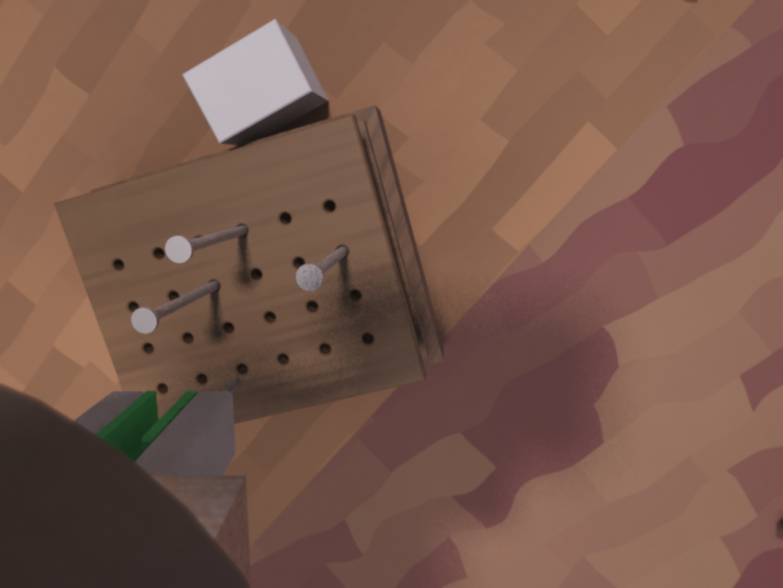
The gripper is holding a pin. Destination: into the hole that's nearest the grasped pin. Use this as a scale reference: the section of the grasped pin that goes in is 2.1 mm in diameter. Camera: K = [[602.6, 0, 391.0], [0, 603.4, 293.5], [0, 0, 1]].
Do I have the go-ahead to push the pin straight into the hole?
Not yet. Swing the pin's back end 3° right, pivoting on its leading end. Shift the pin 1 mm right and 2 mm up in the image. Then push it straight in.
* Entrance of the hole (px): (241, 369)
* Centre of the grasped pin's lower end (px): (239, 378)
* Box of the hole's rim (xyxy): [236, 364, 247, 375]
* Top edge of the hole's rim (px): (241, 364)
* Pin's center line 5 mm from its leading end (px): (230, 386)
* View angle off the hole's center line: 27°
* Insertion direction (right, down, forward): [0.09, -0.20, 0.98]
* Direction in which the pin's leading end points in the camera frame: [0.14, -0.21, 0.97]

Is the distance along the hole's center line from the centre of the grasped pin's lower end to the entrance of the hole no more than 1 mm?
Yes
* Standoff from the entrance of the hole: 0 mm
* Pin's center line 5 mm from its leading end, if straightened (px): (231, 386)
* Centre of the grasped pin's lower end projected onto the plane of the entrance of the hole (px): (239, 378)
